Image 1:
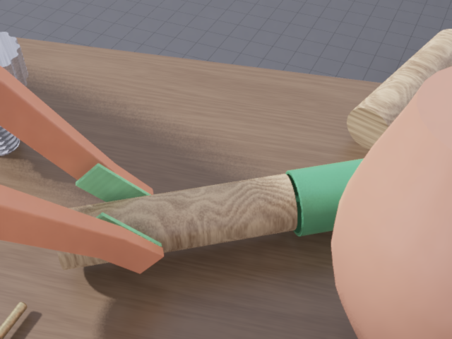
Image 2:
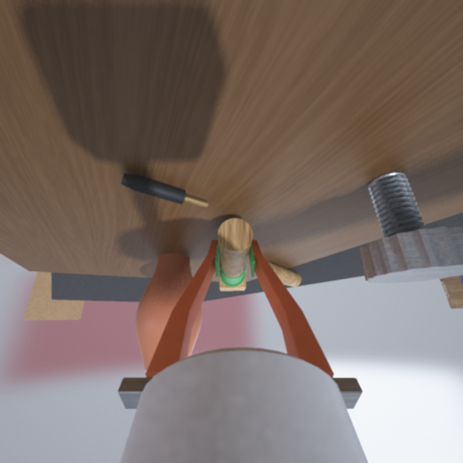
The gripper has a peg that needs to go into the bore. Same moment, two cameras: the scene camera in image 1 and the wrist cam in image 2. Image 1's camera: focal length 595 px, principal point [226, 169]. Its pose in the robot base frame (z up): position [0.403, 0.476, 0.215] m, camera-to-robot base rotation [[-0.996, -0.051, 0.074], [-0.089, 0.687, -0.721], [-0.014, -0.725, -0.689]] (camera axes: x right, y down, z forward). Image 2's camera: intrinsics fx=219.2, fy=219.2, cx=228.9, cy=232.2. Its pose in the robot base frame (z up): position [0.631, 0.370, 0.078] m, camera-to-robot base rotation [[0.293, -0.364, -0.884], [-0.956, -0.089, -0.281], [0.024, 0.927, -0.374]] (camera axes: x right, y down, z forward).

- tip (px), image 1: [288, 201]
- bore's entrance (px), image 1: [292, 203]
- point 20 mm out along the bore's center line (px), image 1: [249, 210]
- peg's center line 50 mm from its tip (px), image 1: [178, 220]
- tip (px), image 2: [233, 266]
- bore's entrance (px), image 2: [233, 265]
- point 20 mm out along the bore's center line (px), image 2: [233, 261]
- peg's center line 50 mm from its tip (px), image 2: [233, 254]
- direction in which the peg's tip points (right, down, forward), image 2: [0.00, 0.37, 0.93]
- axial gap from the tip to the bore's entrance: 1.8 mm
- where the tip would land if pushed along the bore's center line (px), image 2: [233, 266]
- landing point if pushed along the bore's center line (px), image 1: [292, 201]
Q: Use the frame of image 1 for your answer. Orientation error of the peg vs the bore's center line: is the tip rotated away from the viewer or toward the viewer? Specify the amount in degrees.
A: 0 degrees
